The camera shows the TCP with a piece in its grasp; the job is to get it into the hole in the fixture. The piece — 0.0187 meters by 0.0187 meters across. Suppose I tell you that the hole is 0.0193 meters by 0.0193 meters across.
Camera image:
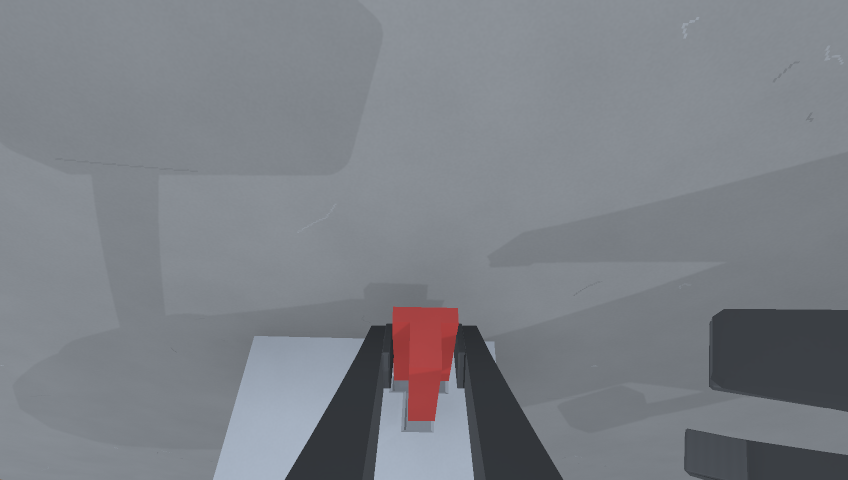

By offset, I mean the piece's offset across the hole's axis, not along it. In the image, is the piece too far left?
No
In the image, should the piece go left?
Yes
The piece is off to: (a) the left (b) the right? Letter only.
b
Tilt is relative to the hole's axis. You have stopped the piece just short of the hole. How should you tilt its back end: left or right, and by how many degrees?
Left, 2°
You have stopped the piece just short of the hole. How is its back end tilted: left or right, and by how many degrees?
Right, 2°
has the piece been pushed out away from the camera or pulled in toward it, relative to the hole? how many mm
pulled in toward the camera, 1.4 mm
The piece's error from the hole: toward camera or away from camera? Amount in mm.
Toward camera, 1.4 mm.
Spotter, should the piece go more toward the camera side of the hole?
No
